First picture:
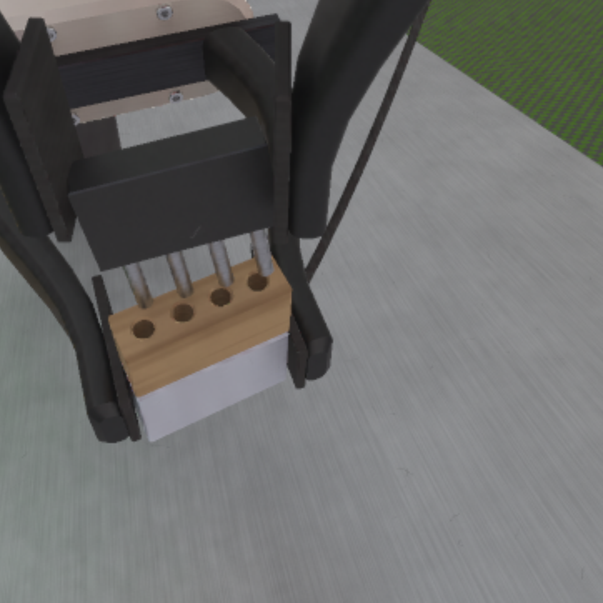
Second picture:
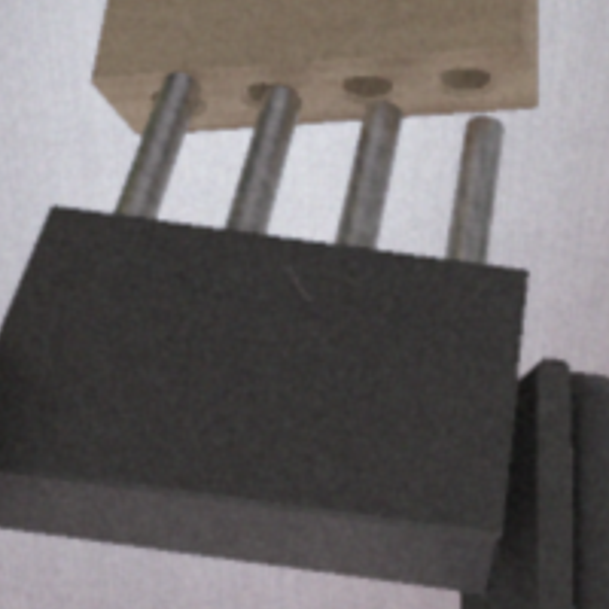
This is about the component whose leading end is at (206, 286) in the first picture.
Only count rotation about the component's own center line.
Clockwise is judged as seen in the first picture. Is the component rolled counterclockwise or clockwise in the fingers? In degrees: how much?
Counterclockwise, 13 degrees
